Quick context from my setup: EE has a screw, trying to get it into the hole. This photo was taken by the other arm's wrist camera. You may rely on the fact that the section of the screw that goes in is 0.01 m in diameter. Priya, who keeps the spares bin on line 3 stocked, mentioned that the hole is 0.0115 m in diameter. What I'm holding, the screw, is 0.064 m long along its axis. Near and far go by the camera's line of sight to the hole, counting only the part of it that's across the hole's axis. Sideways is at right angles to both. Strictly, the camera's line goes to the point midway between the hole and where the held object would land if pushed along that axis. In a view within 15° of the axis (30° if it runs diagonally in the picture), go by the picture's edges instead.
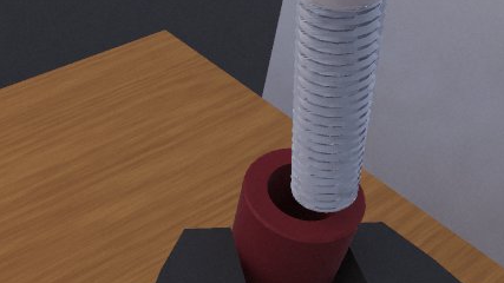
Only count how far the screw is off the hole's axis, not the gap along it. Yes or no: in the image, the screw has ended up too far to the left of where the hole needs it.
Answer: No
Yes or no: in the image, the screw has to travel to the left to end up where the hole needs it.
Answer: Yes
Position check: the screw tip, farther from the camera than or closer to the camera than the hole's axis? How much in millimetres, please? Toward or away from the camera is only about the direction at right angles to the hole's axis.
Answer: 1 mm closer
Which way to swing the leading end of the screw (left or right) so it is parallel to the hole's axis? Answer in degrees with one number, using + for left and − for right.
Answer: 10
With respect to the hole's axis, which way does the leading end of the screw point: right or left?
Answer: right
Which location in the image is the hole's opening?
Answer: (304, 190)
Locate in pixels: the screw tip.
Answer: (324, 188)
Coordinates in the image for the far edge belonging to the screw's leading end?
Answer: (331, 166)
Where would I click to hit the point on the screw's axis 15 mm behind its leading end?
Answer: (330, 113)
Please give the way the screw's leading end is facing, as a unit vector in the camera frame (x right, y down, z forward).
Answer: [0.13, 0.69, 0.71]
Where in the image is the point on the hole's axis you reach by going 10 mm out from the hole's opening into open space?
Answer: (319, 146)
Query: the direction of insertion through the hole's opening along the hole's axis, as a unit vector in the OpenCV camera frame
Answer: [-0.05, 0.66, 0.75]
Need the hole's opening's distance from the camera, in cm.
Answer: 10.1 cm
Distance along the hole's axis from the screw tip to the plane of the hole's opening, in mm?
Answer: 3 mm
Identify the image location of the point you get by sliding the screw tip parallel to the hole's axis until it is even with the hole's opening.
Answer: (320, 199)
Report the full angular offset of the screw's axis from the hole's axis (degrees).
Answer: 10
